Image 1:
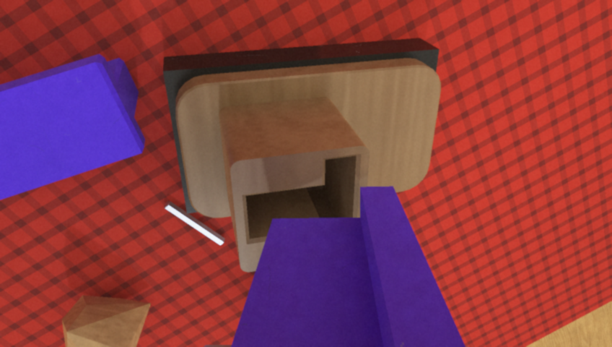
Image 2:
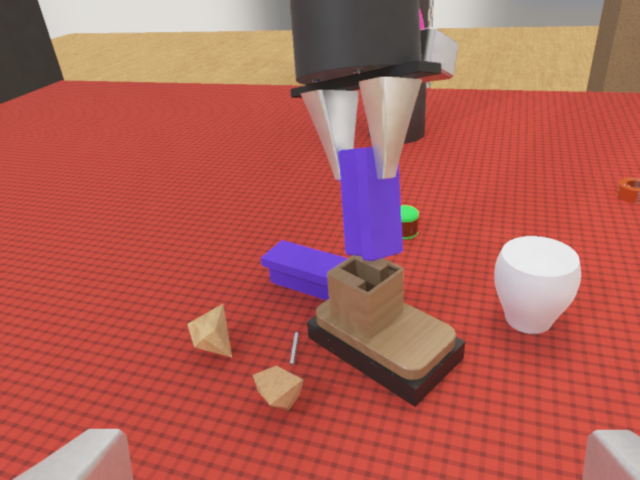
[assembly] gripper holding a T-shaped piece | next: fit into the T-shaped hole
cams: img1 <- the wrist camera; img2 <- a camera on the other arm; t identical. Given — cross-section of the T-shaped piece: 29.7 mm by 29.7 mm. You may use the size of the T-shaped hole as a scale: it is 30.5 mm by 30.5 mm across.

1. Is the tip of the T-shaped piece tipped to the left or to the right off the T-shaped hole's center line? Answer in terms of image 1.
Right

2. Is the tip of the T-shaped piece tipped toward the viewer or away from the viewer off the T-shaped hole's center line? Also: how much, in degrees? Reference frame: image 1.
Away, 20 degrees

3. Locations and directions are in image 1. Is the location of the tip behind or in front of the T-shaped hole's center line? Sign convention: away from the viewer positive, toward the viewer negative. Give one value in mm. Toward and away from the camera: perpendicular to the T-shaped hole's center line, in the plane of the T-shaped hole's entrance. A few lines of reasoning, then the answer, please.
Image 1: tip at (332, 241), T-shaped hole at (302, 212)
Image 2: tip at (369, 255), T-shaped hole at (365, 270)
Let g be the gap along the axis, d the offset away from image 1's camera, and s the offset to the right in image 1
s ≈ 4.1 mm
In image 1 it looks 9.8 mm out along the axis: 0.61 g + 0.79 d - 0.02 s = 9.8
In image 2 it looks 9.9 mm out along the axis: 0.81 g - 0.54 d - 0.23 s = 9.9
Solving: g = 14.3 mm, d = 1.4 mm
Answer: +1.4
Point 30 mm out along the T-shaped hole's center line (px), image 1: (333, 288)
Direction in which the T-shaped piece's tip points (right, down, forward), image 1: [0.05, -0.27, 0.96]
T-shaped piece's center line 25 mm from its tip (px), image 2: (367, 216)
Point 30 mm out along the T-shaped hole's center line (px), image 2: (364, 231)
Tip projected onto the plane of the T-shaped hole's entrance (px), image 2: (370, 273)
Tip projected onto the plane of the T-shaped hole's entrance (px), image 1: (318, 209)
